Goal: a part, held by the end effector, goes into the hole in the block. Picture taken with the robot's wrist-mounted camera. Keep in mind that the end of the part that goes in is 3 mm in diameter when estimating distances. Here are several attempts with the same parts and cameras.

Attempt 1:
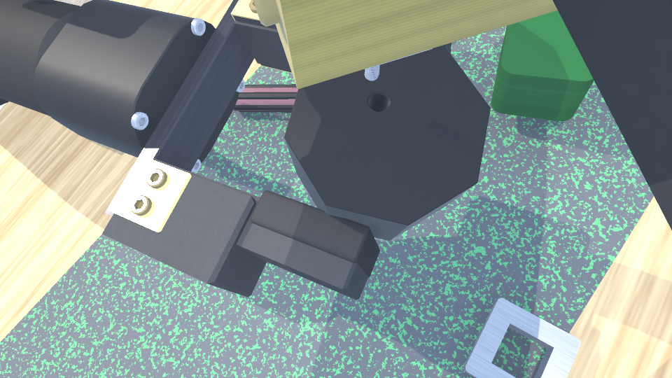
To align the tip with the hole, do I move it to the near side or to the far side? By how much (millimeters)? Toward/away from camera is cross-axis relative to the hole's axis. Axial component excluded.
near side, 1.8 mm
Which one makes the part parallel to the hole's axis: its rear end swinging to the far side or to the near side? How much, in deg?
far side, 1.6°

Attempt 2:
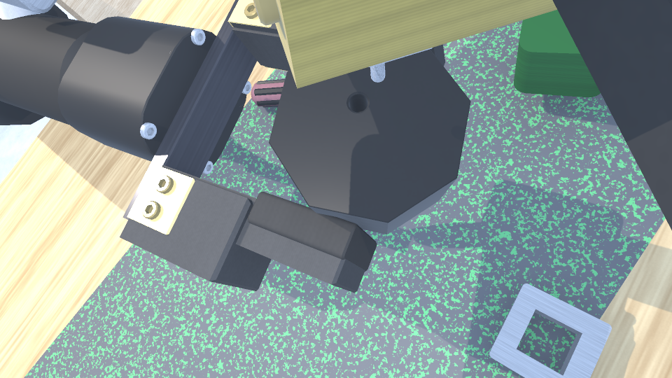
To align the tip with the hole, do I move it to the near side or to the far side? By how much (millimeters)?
near side, 1.2 mm
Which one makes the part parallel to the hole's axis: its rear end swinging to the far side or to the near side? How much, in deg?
near side, 2.2°

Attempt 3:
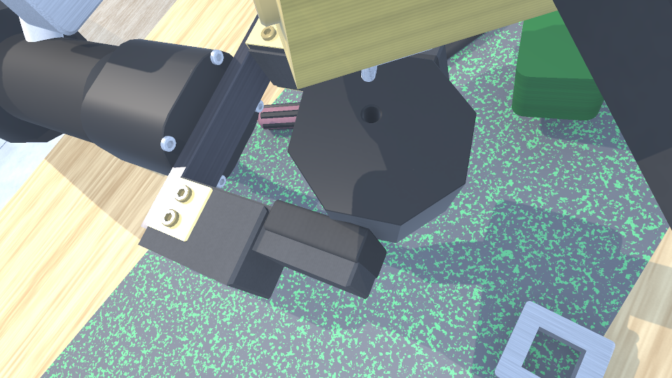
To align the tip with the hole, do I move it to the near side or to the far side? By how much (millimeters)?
near side, 0.6 mm
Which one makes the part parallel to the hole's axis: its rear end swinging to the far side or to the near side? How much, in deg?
far side, 2.0°

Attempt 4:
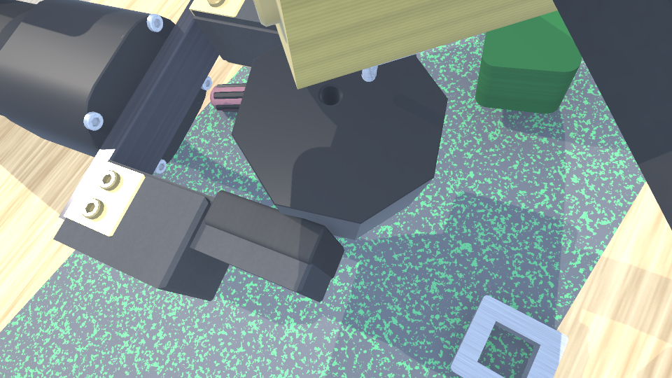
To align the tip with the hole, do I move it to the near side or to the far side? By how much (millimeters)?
near side, 2.9 mm
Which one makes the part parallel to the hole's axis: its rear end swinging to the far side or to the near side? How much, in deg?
0.0°

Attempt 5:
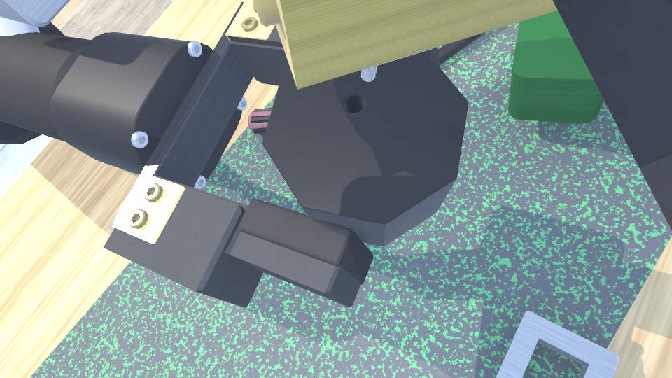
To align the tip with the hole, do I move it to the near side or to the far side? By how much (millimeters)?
near side, 1.5 mm
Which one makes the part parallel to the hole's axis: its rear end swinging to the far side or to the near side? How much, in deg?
far side, 3.6°

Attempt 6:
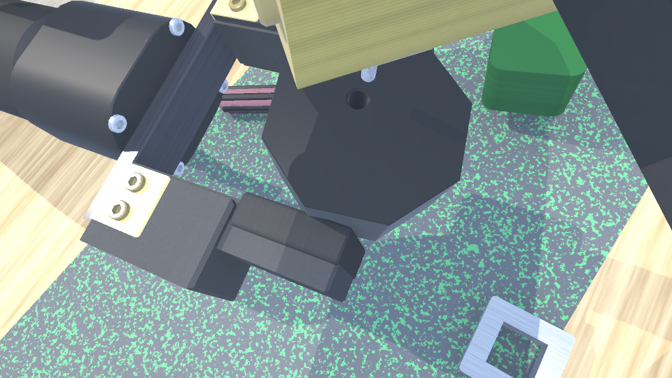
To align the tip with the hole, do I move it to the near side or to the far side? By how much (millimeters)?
near side, 2.6 mm
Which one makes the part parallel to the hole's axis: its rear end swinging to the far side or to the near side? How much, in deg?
near side, 0.1°

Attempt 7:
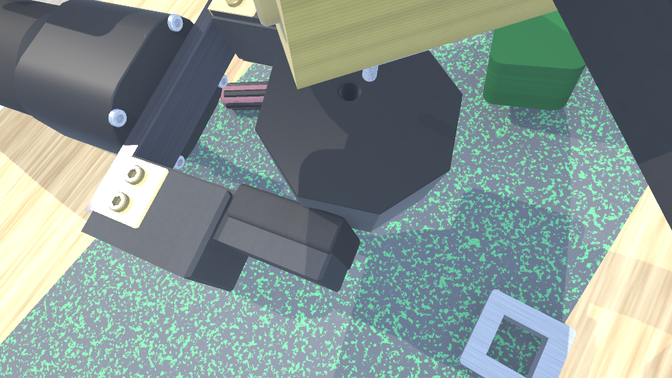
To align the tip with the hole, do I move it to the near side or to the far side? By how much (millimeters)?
near side, 0.5 mm
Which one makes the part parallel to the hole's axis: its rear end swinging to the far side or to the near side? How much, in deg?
0.0°

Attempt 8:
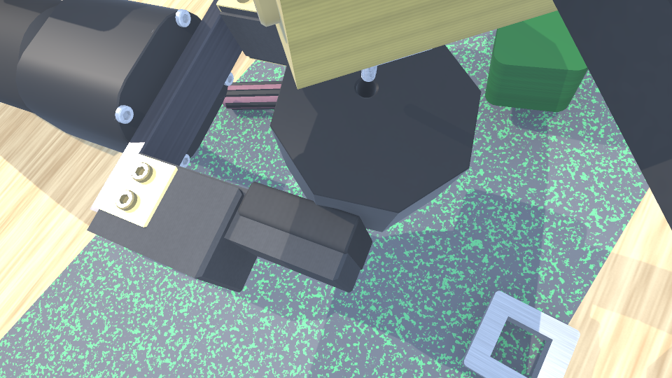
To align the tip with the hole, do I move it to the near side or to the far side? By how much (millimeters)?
0.0 mm
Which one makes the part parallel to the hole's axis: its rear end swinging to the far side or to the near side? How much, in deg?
0.0°
